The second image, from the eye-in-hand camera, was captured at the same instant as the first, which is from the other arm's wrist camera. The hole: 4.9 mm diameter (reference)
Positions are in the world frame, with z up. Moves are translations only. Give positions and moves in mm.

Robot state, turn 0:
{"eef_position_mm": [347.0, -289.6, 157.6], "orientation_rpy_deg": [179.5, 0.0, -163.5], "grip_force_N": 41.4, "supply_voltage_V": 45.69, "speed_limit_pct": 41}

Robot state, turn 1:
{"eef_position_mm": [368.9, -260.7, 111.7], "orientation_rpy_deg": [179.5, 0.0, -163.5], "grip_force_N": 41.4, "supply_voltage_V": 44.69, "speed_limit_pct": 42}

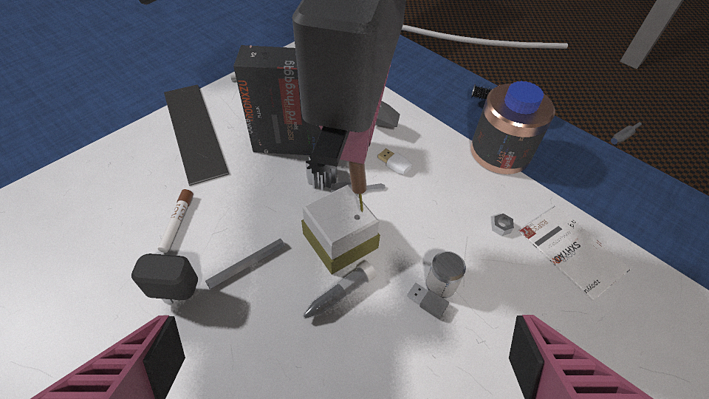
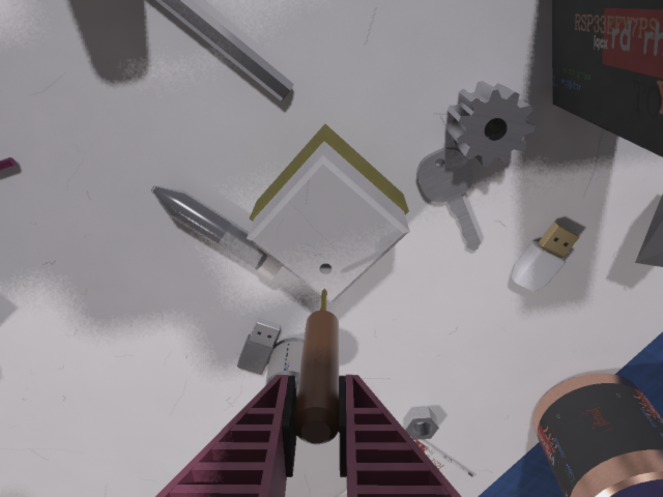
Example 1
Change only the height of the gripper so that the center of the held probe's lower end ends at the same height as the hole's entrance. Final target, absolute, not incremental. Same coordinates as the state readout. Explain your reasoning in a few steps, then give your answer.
Now at [368.9, -260.7, 111.7]
Move by [0.0, 0.0, -8.2]
x: 368.9 + 0.0 = 368.9
y: -260.7 + 0.0 = -260.7
z: 111.7 - 8.2 = 103.5
Final answer: [368.9, -260.7, 103.5]
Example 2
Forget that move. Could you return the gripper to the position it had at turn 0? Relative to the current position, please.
[-21.9, -28.9, 45.9]
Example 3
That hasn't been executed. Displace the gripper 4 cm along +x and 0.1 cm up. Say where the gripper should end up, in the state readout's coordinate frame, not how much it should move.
[408.9, -260.7, 112.7]
